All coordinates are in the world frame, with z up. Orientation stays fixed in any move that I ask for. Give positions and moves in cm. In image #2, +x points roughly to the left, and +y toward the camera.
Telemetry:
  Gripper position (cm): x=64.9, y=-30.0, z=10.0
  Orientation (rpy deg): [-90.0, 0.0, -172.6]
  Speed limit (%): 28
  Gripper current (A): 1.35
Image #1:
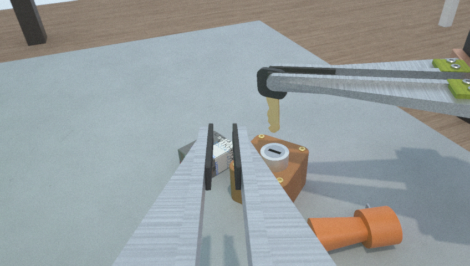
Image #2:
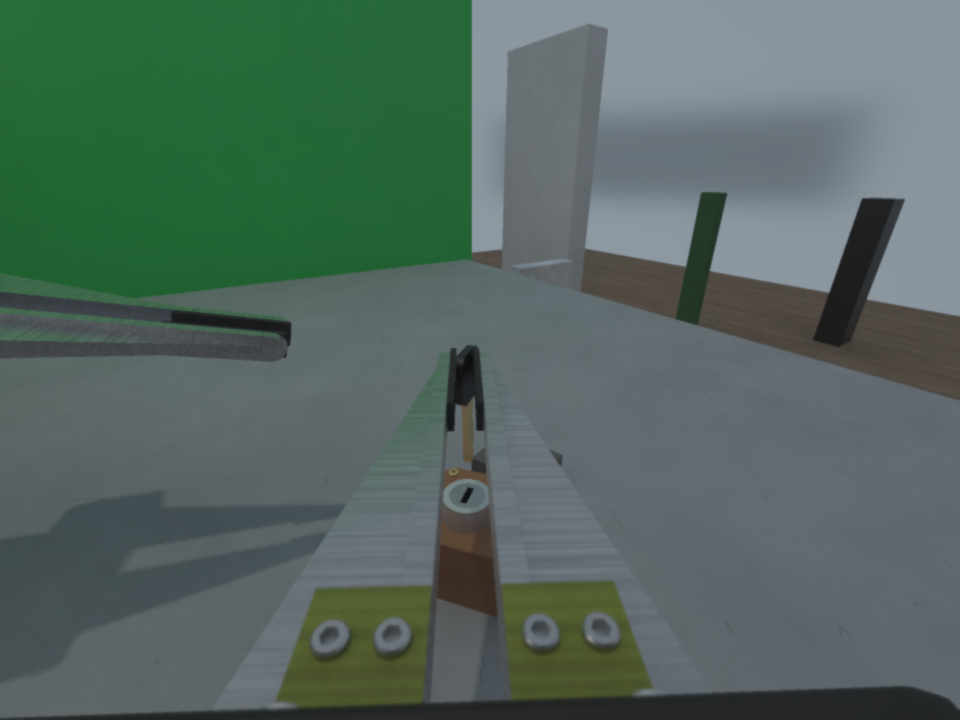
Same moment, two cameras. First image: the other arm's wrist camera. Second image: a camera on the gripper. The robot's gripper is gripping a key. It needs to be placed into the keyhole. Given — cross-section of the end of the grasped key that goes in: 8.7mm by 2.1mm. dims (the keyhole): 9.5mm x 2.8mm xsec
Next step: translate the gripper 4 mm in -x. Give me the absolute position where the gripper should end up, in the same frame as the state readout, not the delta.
x=64.5, y=-30.0, z=10.0
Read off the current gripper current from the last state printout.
1.35 A
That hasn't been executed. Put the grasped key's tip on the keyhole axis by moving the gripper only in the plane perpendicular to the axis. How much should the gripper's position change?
x=0.1, y=0.1, z=0.0
